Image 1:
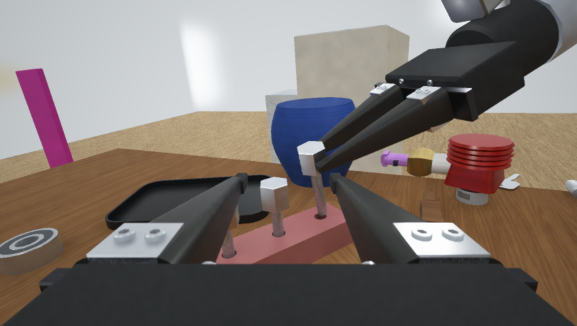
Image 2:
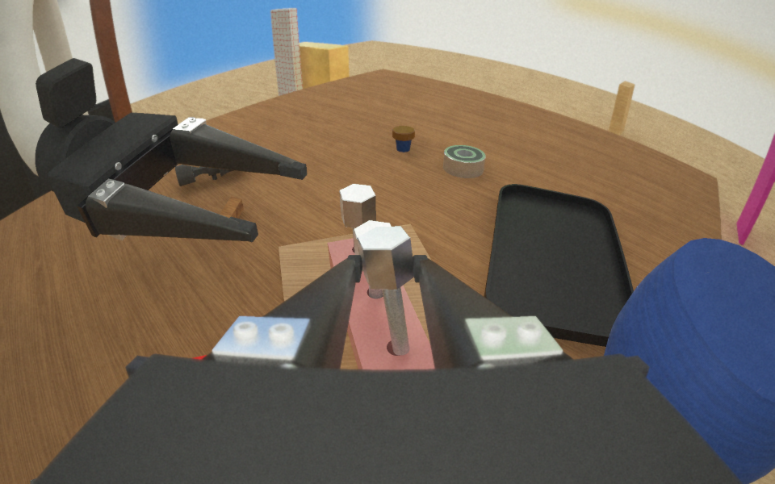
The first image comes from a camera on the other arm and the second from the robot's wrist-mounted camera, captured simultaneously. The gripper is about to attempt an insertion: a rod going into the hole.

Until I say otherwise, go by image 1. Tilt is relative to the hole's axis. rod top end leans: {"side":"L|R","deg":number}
{"side":"L","deg":6.3}
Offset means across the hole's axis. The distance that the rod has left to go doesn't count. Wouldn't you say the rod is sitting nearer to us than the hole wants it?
No
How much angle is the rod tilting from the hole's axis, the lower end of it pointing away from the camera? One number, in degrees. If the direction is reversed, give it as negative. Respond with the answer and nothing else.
+11.2
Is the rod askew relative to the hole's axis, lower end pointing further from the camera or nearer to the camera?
further
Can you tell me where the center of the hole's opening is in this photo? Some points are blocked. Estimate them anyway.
(320, 216)
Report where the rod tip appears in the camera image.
(322, 212)
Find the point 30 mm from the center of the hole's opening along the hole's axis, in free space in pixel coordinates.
(318, 185)
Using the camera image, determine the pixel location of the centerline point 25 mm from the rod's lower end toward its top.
(318, 189)
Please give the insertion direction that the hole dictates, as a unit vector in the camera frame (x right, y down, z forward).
[0.07, 0.94, 0.33]
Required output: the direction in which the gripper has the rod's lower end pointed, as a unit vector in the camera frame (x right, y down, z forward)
[0.20, 0.85, 0.49]
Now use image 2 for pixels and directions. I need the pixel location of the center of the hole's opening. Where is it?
(397, 347)
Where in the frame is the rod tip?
(401, 349)
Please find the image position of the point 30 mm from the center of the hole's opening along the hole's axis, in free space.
(398, 309)
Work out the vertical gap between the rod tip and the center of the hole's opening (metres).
0.0022
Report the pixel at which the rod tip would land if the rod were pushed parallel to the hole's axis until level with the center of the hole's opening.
(401, 351)
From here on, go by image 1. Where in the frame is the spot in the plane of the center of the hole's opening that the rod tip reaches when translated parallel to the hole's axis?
(322, 214)
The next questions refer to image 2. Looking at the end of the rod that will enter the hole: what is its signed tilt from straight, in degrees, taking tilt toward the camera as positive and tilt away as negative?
9.6°
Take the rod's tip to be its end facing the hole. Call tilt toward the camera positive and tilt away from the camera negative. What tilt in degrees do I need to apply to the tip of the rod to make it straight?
-9.6°
